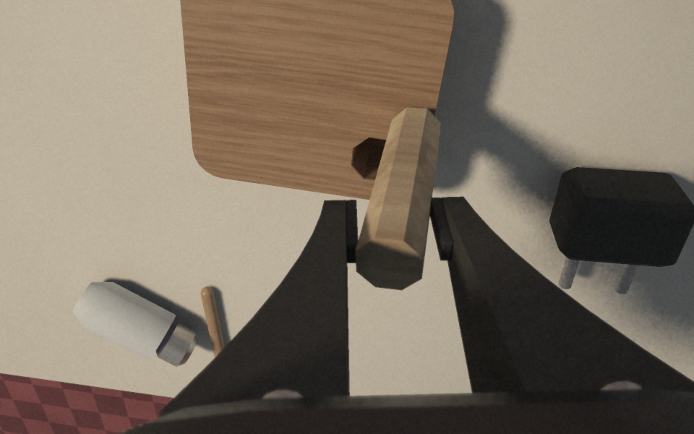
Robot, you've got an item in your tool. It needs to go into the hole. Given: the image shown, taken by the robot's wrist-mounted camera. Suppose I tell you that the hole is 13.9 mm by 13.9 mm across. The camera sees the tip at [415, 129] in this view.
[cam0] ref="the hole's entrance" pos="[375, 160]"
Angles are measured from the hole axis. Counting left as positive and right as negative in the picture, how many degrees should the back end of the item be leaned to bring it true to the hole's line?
-4°

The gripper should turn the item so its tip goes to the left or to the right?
So the tip goes to the left.

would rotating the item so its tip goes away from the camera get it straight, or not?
yes

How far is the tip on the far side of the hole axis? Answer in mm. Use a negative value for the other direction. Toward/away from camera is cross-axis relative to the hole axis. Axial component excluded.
-12.0
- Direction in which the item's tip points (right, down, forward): [0.20, -0.61, 0.77]
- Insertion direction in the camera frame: [0.13, -0.56, 0.82]
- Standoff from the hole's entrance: 2.1 mm
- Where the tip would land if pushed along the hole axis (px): [415, 126]
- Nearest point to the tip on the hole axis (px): [375, 163]
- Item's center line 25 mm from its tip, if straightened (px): [413, 173]
